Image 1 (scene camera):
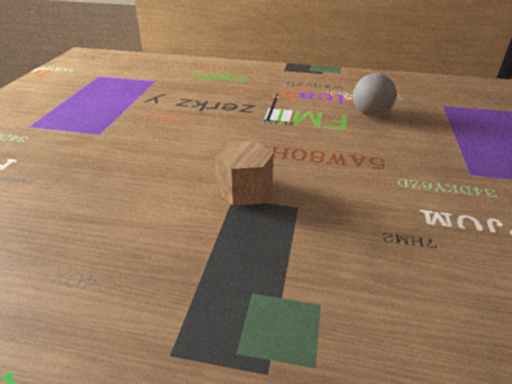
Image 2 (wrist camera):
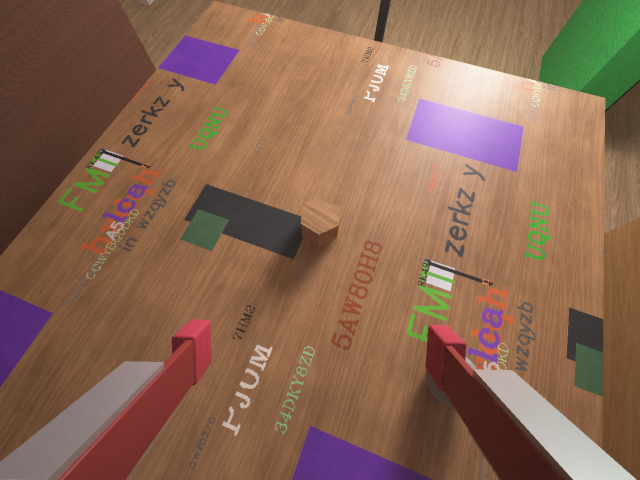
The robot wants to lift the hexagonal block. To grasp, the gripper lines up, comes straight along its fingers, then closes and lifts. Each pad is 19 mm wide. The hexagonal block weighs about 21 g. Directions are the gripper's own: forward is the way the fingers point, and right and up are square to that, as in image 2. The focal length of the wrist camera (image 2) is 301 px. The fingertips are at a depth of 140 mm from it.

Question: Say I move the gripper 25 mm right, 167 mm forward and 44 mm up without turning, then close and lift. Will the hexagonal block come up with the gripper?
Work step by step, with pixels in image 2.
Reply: Open fingertips: (296, 223) and (396, 225)
Their height above the table: 17 mm
Way in: clear.
The fingers overlap it by 21 mm from their tips.
Width at the pads: 35 mm
Once gripped, the pads press on it head-on.
Weight: about 21 g
Center of mass: (320, 222)
The pads can hold that.
Answer: Yes

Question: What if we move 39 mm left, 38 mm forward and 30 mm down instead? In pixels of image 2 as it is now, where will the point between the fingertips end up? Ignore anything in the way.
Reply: (254, 360)

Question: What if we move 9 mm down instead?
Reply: (318, 362)

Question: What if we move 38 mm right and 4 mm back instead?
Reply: (402, 349)

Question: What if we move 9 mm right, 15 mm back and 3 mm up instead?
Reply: (340, 355)

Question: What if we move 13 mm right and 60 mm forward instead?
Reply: (339, 302)

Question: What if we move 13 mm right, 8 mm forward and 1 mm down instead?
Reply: (346, 340)

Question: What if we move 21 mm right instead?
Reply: (364, 345)
